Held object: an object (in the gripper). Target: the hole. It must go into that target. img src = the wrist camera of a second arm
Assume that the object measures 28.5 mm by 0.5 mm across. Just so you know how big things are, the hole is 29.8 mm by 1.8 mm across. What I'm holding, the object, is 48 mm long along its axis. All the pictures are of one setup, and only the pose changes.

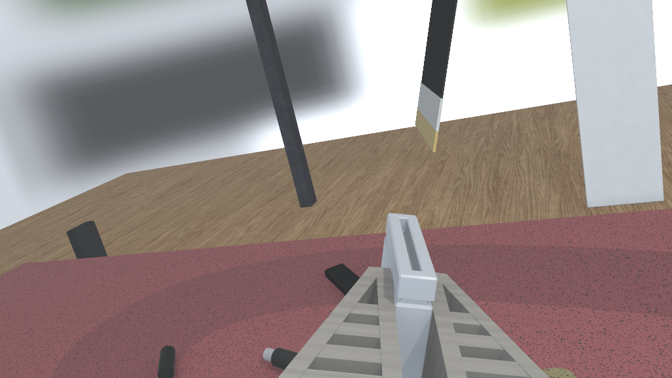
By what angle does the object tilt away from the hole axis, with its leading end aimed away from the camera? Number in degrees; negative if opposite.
0

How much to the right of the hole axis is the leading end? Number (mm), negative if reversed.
0.0

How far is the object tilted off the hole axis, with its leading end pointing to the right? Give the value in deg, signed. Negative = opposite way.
0

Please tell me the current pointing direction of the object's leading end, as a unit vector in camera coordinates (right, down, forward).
[-0.09, 0.95, 0.30]

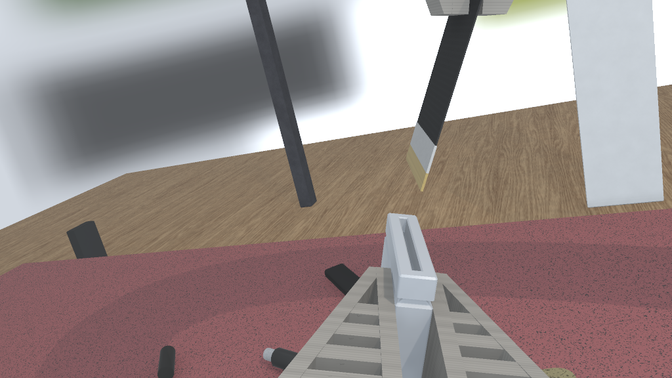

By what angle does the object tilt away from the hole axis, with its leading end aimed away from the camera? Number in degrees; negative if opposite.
-2

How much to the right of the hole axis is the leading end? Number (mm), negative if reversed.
-1.2

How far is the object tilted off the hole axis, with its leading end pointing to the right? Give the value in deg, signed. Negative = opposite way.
-9

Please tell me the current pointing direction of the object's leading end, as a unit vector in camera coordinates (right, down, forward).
[-0.24, 0.93, 0.29]

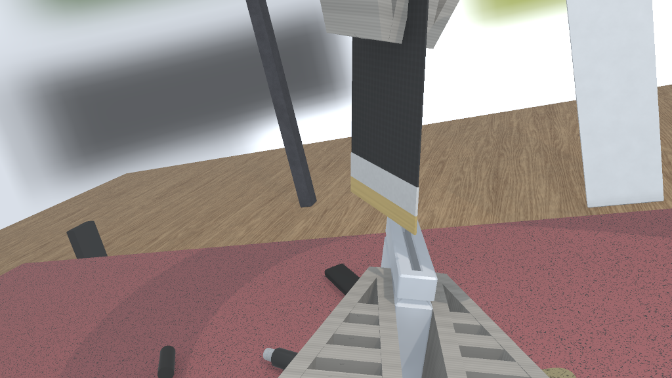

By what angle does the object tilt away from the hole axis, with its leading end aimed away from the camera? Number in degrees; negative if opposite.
3

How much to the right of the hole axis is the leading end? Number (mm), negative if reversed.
-7.3

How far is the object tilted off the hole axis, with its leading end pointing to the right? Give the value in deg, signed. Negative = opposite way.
5

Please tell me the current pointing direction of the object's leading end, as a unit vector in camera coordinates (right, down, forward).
[0.00, 0.94, 0.33]

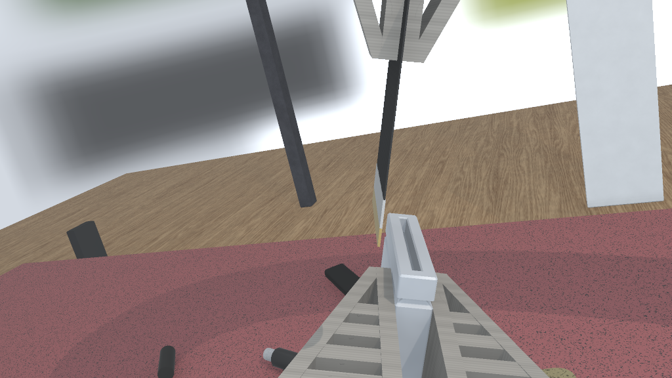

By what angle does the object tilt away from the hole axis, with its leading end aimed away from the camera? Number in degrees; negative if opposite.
0

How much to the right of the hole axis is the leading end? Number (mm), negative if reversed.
-8.1

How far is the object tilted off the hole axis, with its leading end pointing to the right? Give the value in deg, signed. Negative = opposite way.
0

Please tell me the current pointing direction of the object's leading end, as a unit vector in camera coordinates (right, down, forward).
[-0.09, 0.95, 0.30]

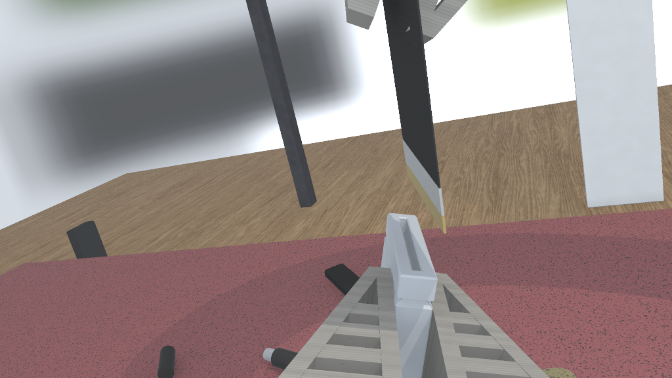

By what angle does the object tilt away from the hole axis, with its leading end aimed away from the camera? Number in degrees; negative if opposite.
12

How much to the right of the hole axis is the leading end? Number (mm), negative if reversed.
2.2

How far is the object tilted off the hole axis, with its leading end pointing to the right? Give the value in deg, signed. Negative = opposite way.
14

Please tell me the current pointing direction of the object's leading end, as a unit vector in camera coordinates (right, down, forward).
[0.19, 0.88, 0.43]

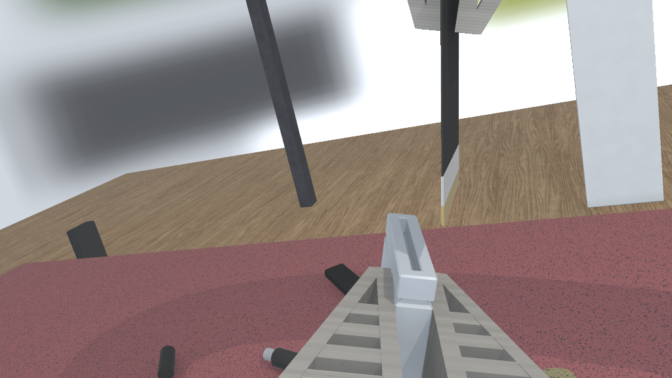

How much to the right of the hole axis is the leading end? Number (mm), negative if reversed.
7.8

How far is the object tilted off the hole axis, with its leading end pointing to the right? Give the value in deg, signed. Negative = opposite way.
9

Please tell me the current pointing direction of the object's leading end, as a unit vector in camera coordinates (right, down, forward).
[0.07, 0.96, 0.29]

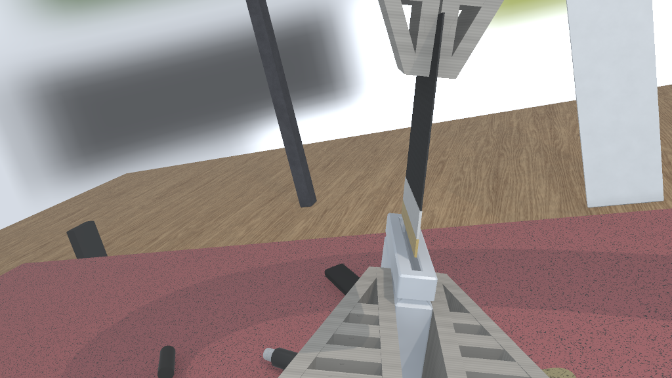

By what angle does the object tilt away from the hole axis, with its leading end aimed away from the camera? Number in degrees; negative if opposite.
-2

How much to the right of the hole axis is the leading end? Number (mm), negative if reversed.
-0.5

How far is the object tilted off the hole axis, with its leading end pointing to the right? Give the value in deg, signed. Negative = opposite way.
2

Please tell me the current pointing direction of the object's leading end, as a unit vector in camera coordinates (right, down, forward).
[-0.07, 0.96, 0.27]

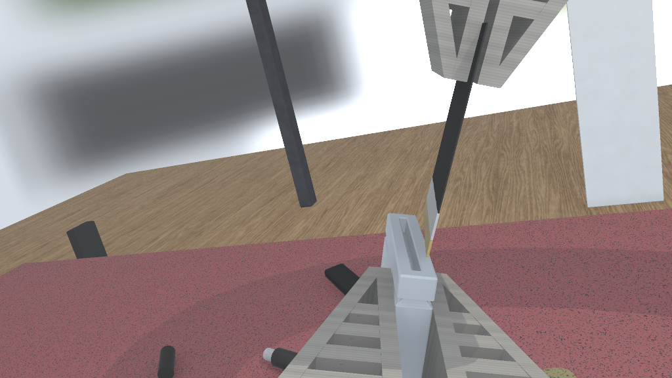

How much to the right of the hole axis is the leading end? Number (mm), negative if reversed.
3.4

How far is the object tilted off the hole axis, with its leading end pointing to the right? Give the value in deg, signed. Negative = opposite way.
-5

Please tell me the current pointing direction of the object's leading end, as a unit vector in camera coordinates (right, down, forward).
[-0.18, 0.94, 0.31]
